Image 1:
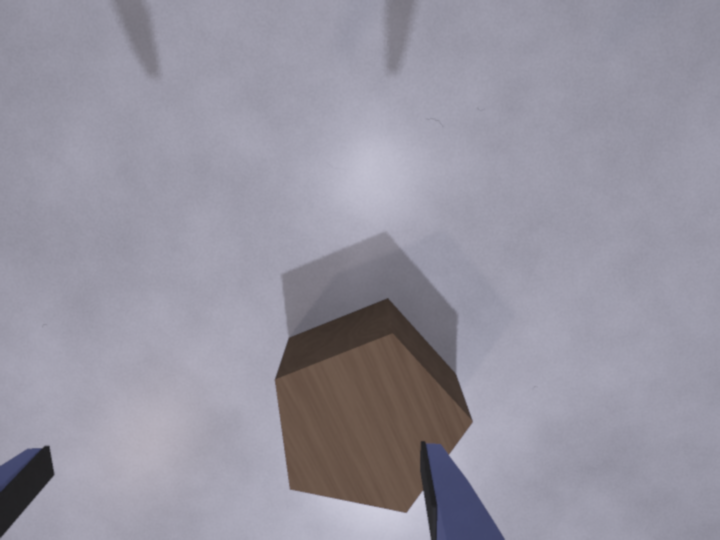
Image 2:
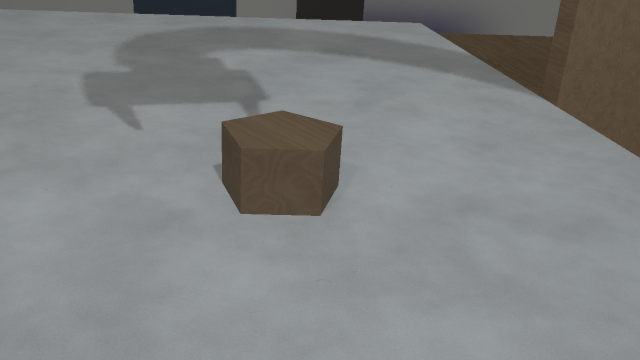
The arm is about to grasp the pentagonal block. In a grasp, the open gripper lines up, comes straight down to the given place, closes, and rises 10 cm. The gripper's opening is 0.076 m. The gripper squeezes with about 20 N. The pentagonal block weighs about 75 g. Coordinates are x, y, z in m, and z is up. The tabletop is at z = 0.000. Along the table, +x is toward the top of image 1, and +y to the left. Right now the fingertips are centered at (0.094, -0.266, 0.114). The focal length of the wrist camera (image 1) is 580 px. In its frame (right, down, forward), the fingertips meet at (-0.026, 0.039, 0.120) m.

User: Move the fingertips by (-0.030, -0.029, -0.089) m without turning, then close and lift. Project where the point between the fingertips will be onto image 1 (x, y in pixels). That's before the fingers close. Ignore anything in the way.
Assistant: (371, 389)

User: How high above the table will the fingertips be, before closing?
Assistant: 0.025 m

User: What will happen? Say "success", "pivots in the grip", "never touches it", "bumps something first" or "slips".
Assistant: success

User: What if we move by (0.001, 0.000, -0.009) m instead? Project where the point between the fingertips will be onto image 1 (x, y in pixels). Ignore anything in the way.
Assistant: (244, 431)

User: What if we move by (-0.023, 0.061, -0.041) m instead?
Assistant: (58, 446)

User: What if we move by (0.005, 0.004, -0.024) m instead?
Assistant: (239, 383)

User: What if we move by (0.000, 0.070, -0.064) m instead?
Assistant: (54, 340)

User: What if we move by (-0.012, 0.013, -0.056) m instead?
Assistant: (234, 385)

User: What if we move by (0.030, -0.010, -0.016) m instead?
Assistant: (287, 298)

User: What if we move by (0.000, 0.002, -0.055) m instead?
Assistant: (268, 352)
